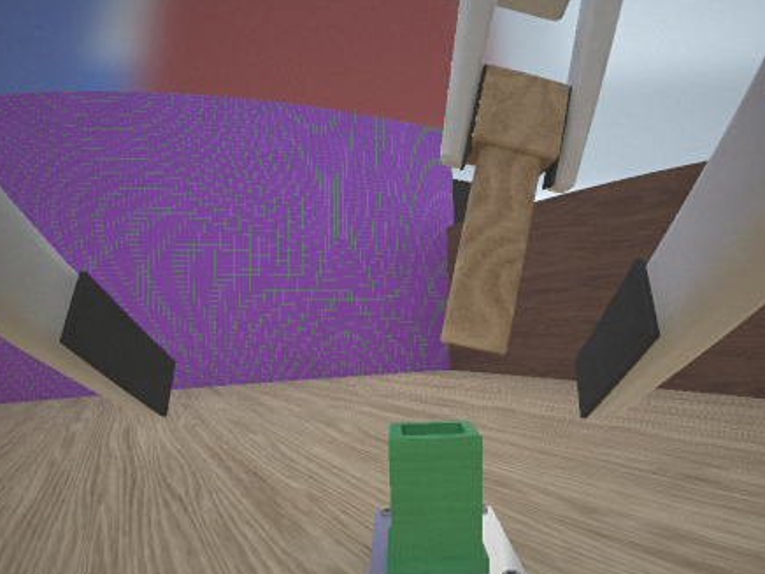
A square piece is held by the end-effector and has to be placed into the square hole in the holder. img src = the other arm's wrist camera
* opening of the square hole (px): (432, 428)
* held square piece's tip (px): (471, 348)
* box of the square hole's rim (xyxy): [401, 422, 467, 435]
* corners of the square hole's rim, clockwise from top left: (401, 424), (460, 422), (467, 433), (401, 435)
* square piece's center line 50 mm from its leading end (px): (500, 197)
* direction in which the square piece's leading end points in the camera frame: [-0.20, 0.98, 0.09]
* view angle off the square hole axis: 79.7°
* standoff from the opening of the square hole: 25.5 mm
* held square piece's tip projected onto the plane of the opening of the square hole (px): (472, 427)
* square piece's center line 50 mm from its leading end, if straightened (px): (467, 193)

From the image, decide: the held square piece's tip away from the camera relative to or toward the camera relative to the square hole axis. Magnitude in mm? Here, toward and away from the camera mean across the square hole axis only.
Unclear from this view: probably between 9.0 mm toward and 4.0 mm away. I'd look again from closer, or from another side.

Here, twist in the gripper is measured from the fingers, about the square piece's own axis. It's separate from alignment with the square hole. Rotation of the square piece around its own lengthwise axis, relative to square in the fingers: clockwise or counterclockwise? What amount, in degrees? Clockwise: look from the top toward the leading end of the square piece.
0.0°
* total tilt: 12.5°
